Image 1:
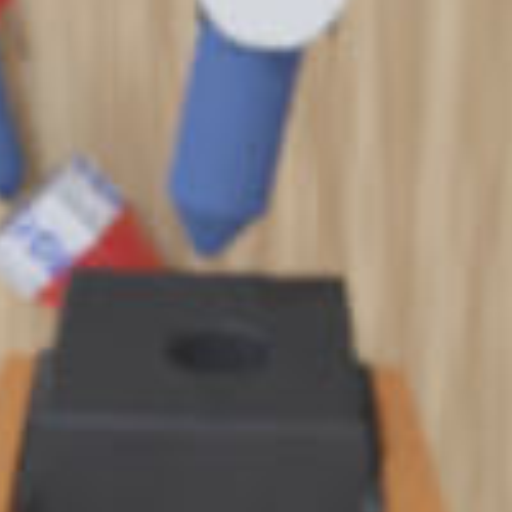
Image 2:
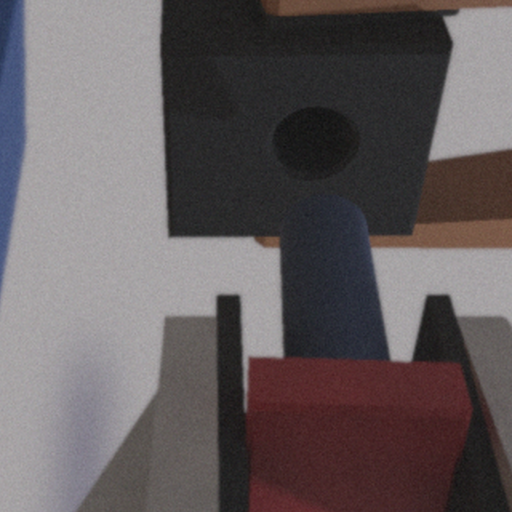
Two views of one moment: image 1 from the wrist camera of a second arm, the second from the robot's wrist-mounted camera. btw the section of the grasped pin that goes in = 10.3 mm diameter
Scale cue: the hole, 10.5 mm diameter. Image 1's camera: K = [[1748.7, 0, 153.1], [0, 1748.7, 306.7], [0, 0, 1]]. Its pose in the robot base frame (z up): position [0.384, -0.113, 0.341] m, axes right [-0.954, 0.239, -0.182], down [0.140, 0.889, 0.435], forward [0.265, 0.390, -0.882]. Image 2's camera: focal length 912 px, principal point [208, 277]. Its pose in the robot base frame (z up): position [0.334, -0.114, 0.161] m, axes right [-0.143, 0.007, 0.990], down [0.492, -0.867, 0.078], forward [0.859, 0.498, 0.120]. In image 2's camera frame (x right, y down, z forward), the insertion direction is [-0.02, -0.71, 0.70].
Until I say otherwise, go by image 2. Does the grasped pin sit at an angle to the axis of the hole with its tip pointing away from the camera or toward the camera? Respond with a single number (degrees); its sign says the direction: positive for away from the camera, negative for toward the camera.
10
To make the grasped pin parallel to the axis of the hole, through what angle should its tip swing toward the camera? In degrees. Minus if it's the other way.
10
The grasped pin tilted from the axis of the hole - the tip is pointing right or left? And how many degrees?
1° right
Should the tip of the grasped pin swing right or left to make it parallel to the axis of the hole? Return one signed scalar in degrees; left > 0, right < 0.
1
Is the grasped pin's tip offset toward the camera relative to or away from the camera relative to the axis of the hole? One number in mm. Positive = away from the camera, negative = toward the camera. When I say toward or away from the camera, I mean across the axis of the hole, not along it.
1.7
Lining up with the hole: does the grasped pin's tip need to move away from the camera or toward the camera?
Toward
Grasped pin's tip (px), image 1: [205, 255]
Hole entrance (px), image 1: [219, 346]
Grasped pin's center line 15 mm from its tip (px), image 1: [236, 108]
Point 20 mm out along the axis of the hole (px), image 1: [227, 158]
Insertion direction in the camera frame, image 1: [-0.02, 0.90, 0.43]
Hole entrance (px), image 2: [313, 144]
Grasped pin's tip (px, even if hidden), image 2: [320, 204]
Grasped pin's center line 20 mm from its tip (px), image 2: [330, 304]
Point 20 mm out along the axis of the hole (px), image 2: [330, 251]
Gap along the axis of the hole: 9.9 mm
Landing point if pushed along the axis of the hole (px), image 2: [312, 154]
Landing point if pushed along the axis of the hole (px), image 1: [202, 346]
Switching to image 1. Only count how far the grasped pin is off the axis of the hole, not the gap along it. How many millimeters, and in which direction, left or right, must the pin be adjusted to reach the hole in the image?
1.7 mm, right
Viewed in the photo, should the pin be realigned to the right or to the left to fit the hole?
Right
